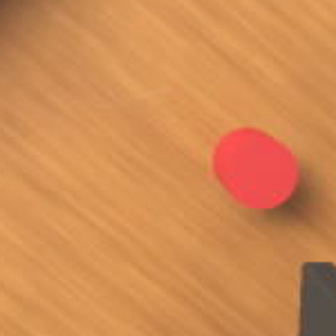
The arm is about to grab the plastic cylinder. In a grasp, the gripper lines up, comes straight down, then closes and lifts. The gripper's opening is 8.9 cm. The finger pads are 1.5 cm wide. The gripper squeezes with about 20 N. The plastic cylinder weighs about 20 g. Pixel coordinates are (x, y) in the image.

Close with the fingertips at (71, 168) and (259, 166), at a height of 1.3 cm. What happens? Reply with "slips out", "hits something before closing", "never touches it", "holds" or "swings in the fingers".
hits something before closing
